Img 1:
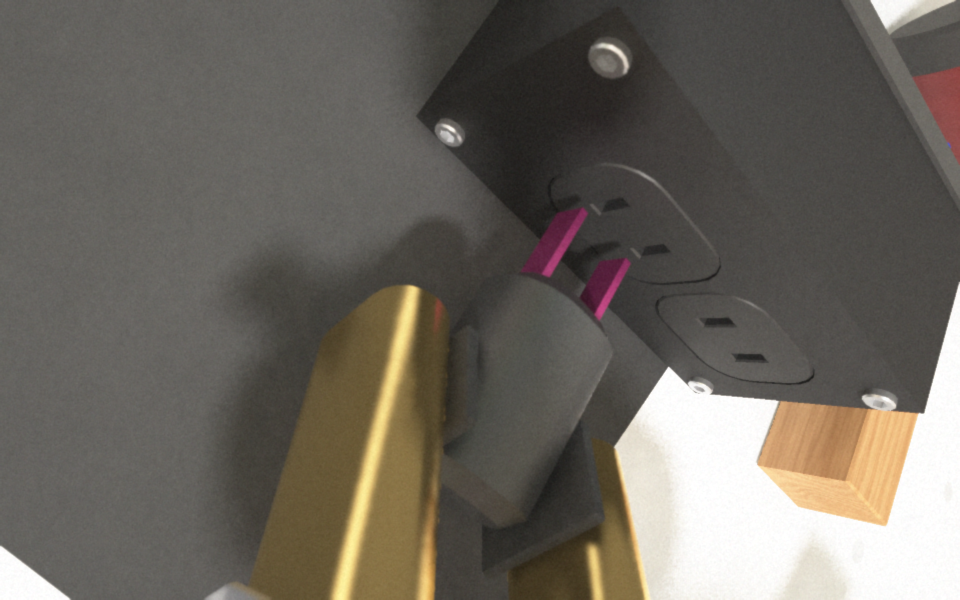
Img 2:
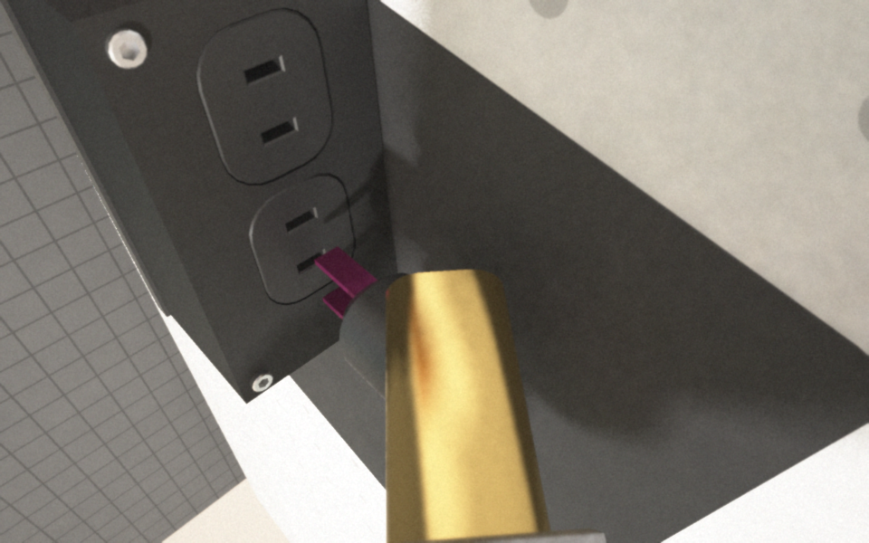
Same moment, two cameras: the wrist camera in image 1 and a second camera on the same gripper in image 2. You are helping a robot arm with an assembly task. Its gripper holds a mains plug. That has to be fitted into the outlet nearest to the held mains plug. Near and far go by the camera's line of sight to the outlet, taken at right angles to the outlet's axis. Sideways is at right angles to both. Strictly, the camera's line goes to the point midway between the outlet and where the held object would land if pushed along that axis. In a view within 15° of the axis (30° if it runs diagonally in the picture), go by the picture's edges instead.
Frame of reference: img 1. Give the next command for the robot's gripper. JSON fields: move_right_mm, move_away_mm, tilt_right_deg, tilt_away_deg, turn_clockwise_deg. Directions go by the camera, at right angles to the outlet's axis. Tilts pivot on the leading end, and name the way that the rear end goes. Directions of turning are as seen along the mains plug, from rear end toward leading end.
{"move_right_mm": 5.1, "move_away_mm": 3.2, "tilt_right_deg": 2, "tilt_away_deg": 2, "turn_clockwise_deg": 0}

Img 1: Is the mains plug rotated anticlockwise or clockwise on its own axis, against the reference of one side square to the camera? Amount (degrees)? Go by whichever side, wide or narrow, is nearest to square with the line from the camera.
33.1 degrees clockwise

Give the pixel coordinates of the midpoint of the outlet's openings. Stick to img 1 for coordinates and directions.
(631, 229)

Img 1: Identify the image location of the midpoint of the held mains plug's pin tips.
(595, 236)

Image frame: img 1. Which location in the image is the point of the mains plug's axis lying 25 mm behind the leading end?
(527, 352)

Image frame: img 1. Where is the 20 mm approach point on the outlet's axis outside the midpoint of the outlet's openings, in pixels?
(585, 320)

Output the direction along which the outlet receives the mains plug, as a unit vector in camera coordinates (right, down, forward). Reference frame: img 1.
[0.47, -0.80, 0.36]

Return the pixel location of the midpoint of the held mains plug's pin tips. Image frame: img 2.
(329, 273)

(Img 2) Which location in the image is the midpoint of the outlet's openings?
(307, 242)

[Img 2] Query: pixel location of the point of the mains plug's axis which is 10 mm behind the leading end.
(355, 297)

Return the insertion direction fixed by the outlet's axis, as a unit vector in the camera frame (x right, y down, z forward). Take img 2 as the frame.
[-0.68, -0.49, 0.54]

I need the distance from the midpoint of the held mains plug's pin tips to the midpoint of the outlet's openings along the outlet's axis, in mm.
6.5

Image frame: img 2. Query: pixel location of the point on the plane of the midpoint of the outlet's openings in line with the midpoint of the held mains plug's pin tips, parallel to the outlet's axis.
(313, 260)

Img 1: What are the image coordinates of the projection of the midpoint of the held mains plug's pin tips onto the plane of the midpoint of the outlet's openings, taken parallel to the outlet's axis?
(610, 208)
